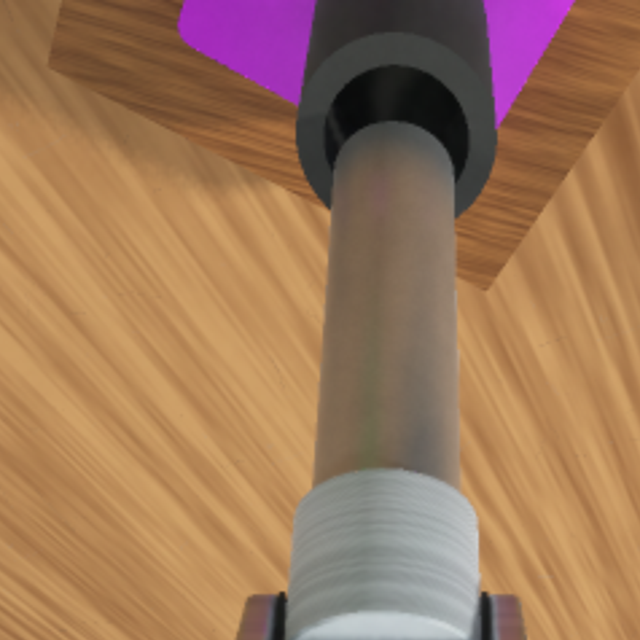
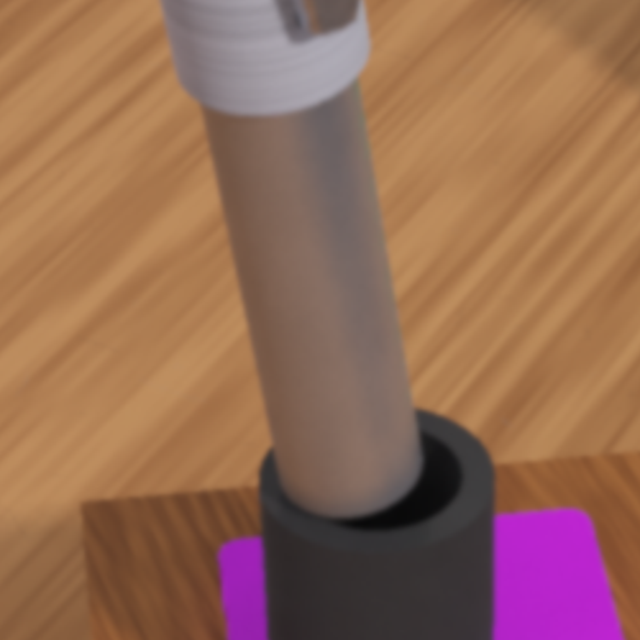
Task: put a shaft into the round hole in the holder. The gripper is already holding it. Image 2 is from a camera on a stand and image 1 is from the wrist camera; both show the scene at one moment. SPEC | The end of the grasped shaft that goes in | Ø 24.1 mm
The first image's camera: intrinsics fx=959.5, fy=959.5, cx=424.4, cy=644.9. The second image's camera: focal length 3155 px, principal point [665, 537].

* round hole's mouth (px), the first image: [396, 143]
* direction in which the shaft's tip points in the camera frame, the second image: [0.07, 0.70, 0.71]
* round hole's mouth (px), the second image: [377, 476]
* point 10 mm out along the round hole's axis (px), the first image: [395, 169]
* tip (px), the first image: [393, 178]
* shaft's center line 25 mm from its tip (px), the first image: [391, 264]
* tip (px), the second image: [350, 466]
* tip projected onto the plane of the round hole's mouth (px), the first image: [394, 167]
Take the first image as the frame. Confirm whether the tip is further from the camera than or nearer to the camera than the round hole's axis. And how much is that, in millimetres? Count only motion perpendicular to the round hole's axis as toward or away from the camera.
further, 4.9 mm
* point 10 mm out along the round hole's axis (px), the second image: [375, 429]
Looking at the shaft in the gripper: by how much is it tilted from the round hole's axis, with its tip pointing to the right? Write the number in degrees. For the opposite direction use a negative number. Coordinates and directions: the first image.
-0.5
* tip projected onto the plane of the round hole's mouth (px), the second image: [351, 485]
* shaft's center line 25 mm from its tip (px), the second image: [329, 356]
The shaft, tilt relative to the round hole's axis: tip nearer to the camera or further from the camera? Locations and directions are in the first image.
nearer
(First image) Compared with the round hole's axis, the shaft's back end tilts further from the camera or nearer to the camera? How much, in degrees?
further, 7.9°
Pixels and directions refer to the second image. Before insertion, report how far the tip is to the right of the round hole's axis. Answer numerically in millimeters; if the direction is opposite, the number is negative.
-4.4
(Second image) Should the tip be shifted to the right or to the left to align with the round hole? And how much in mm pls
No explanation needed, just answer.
right, 4.4 mm
